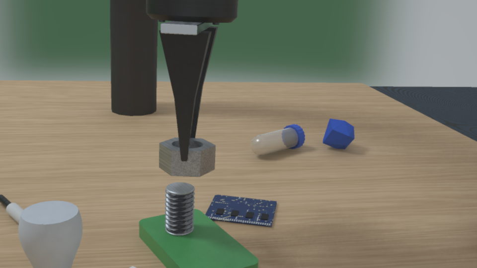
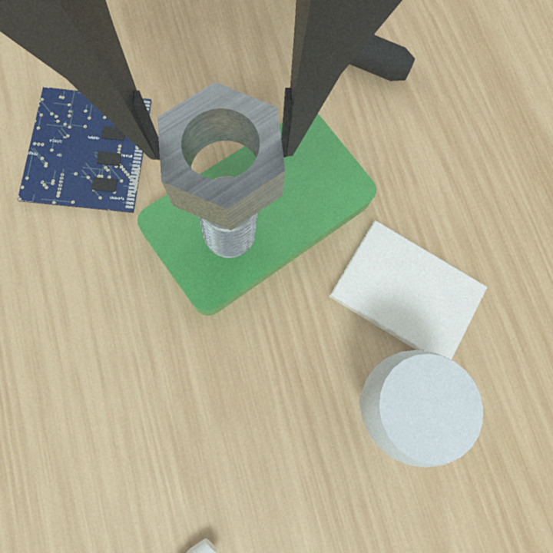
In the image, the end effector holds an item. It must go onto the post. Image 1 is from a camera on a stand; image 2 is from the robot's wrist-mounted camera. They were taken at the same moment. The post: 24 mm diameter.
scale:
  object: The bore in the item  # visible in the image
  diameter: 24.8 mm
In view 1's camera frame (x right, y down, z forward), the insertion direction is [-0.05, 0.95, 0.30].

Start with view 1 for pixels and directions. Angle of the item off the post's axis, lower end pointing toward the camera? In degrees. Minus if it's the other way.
3
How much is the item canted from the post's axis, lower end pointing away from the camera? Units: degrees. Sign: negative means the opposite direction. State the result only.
-3
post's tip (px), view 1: (180, 187)
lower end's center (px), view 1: (186, 168)
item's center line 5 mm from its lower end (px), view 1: (187, 162)
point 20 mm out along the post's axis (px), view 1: (180, 164)
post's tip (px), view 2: (227, 202)
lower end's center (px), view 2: (225, 172)
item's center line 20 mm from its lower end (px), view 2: (220, 143)
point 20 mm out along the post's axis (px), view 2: (226, 180)
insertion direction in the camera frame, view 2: [-0.08, 0.24, 0.97]
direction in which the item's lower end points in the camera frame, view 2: [-0.03, 0.24, 0.97]
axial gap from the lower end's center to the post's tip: 1.62 cm
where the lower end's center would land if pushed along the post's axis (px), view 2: (226, 190)
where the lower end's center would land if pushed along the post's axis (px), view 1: (186, 187)
